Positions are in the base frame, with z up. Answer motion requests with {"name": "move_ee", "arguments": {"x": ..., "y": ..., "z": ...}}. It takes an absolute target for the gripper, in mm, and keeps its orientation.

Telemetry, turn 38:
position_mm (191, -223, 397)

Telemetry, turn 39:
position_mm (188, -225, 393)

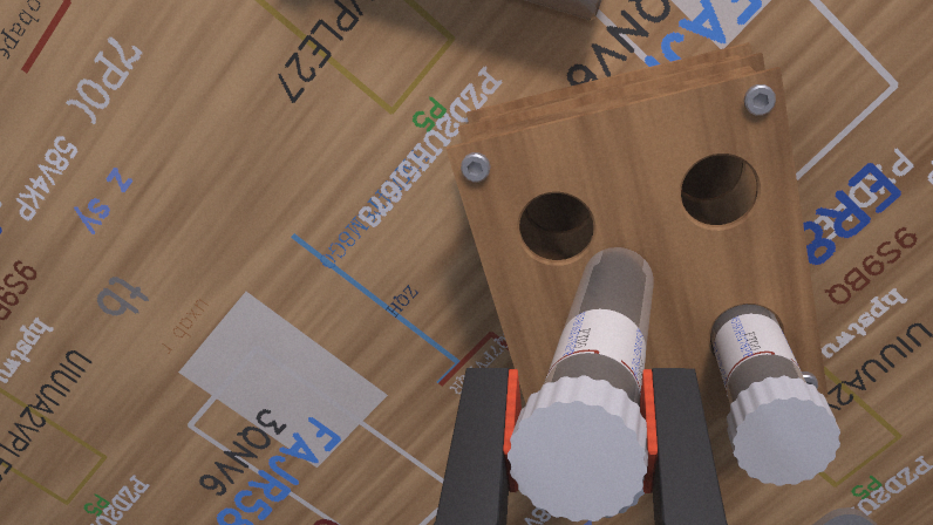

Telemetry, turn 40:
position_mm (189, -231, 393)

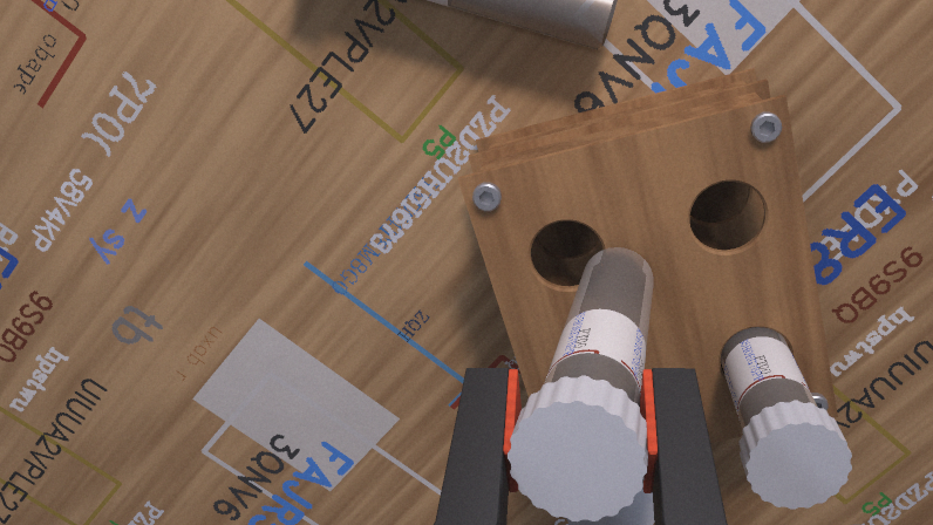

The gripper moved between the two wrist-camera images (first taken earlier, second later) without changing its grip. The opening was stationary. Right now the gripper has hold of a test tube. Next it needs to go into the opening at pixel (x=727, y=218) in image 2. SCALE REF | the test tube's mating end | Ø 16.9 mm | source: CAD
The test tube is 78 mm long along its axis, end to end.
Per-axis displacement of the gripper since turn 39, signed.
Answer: (1, -6, 0)
